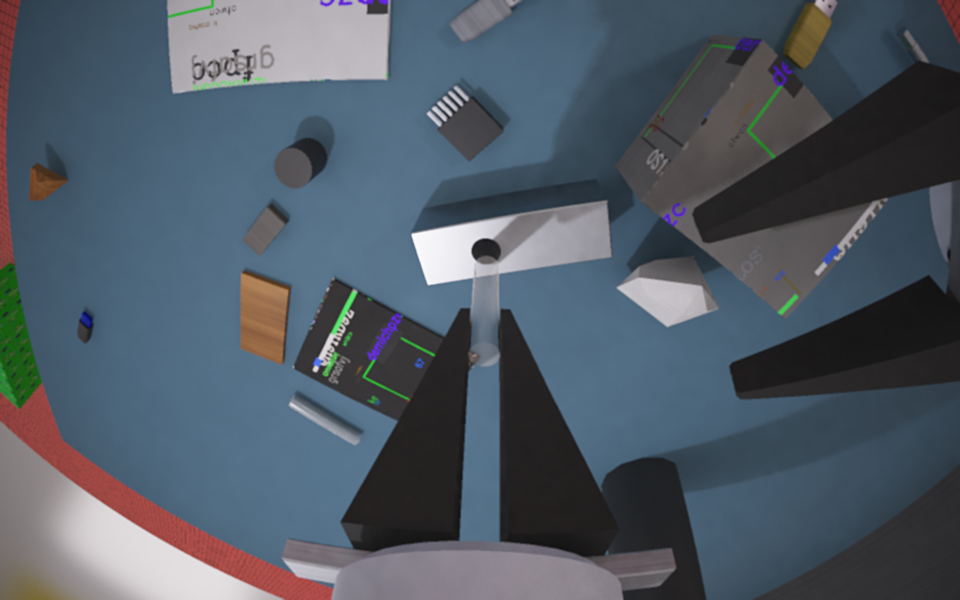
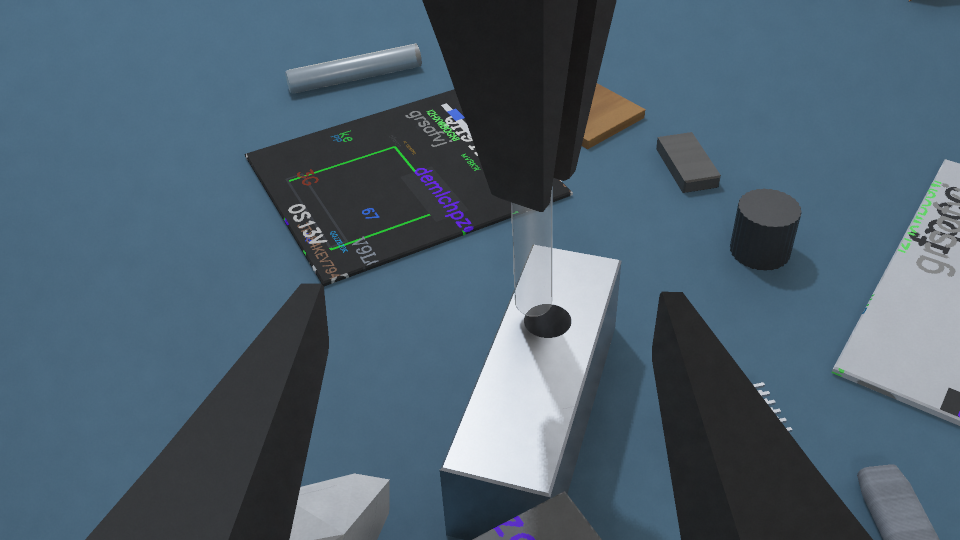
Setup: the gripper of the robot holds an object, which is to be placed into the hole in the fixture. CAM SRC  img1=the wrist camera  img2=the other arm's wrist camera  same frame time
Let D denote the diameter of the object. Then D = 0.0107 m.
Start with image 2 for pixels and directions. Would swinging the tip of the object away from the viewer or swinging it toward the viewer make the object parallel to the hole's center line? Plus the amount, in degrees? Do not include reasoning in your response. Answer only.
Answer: 3 degrees toward
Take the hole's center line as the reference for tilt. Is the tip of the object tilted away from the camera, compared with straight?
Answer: Yes
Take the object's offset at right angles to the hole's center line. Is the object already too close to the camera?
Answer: No
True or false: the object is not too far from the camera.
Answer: False
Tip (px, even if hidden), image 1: (486, 265)
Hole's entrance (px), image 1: (485, 251)
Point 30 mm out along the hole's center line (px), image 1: (481, 286)
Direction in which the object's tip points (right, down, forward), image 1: [0.02, -0.55, 0.83]
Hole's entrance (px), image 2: (547, 320)
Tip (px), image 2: (533, 304)
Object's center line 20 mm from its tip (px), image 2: (532, 254)
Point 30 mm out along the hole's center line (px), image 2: (549, 242)
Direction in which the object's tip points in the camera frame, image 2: [0.05, 0.71, 0.71]
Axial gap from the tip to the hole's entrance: 5.1 mm
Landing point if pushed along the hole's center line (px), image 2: (533, 316)
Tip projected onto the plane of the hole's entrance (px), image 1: (487, 259)
